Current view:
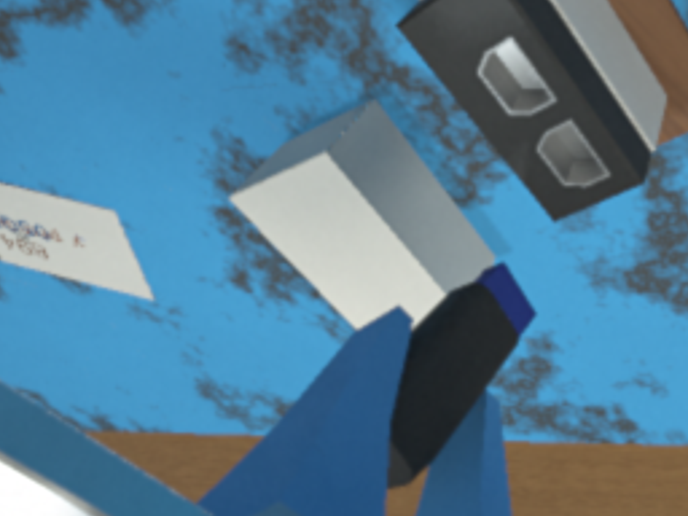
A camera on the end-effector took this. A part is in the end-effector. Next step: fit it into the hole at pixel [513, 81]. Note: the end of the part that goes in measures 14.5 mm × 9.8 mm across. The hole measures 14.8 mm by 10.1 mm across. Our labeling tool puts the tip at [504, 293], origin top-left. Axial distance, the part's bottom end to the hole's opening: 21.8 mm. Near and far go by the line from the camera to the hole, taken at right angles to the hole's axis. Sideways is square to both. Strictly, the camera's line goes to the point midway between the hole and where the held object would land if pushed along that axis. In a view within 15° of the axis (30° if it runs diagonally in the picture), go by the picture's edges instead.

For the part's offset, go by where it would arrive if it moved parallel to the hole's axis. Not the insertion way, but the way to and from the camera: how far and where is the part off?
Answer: 37 mm too far from the camera

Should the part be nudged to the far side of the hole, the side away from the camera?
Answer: No

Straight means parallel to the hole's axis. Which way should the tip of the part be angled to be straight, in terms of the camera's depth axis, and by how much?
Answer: Toward the camera, 8°

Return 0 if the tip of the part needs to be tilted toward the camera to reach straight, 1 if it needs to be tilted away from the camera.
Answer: 0

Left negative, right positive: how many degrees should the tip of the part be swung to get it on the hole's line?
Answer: -12°

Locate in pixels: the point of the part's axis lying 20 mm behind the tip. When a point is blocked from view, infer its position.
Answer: [462, 343]

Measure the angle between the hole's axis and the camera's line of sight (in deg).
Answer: 32

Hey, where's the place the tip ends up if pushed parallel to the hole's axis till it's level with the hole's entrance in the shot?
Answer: [529, 233]
